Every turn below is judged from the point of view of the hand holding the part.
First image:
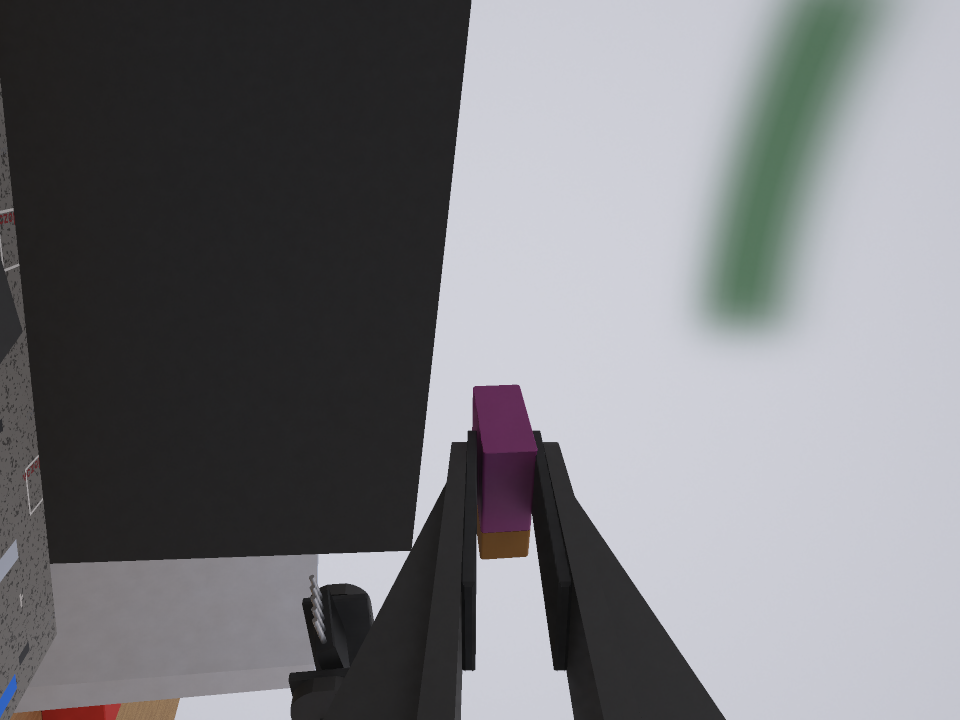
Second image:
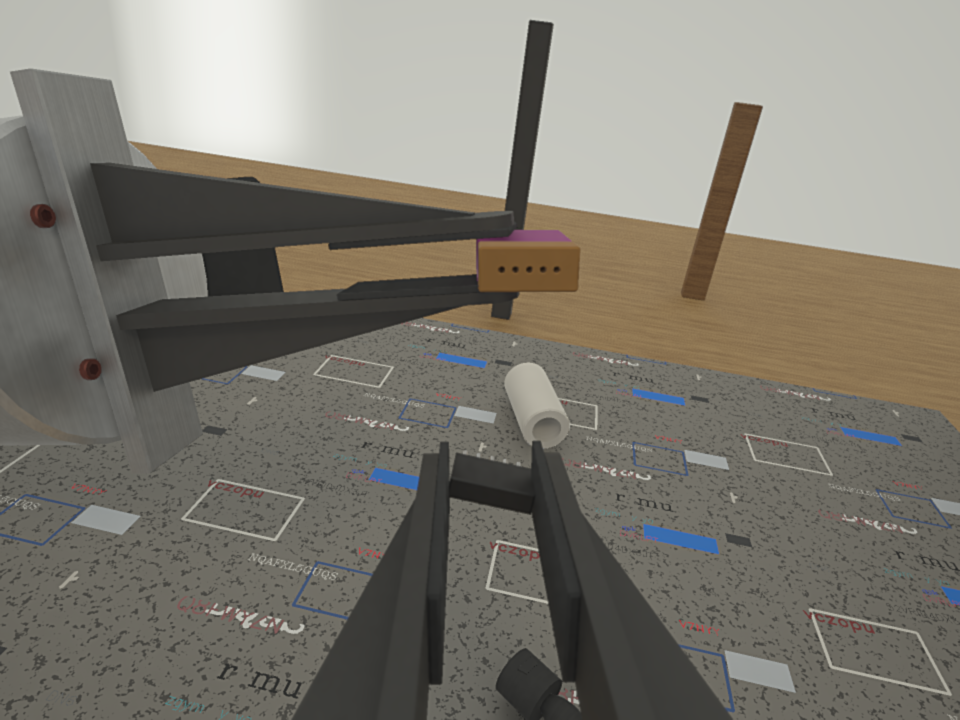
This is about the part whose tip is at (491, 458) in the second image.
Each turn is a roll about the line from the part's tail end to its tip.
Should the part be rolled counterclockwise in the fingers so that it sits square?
Yes
